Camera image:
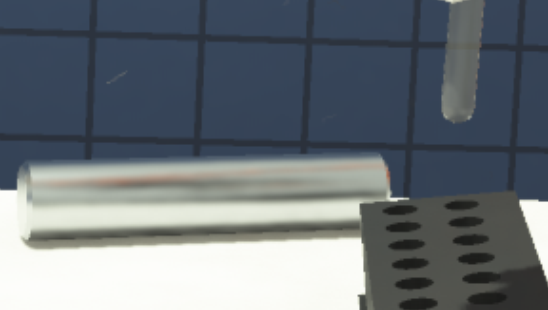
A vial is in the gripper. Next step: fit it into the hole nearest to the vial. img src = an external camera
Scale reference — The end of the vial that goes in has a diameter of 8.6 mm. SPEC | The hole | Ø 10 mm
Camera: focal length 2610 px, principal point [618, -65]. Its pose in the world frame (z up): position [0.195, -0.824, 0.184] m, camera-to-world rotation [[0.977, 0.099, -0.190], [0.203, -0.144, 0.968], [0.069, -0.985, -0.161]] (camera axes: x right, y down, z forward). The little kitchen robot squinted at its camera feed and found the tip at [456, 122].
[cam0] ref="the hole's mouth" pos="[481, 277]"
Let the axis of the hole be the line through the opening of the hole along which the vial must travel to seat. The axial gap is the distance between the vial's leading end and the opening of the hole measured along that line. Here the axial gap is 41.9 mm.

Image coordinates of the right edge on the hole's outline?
[500, 276]
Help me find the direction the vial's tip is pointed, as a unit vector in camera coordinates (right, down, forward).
[-0.09, 1.00, -0.03]
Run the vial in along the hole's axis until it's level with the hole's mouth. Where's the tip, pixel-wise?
[465, 279]
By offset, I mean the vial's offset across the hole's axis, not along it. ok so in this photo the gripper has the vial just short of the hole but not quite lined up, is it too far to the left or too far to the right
too far to the left
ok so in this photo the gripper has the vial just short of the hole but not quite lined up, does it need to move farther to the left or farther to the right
farther to the right
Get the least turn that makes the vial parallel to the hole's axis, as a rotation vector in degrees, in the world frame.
[13, -5, 1]
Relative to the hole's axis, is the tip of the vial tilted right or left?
Left
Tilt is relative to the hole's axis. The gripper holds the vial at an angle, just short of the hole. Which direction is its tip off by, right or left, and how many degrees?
Left, 9 degrees
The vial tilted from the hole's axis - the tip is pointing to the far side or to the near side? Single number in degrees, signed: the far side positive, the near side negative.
-11
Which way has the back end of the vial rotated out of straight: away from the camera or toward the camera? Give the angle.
Away from the camera, 11°
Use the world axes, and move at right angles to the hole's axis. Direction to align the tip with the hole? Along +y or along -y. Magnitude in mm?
+y, 1 mm
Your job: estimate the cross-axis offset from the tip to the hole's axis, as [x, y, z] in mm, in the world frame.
[3.9, 1.4, 0.5]
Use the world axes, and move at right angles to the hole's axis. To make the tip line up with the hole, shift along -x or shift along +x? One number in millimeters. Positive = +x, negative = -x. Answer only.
4
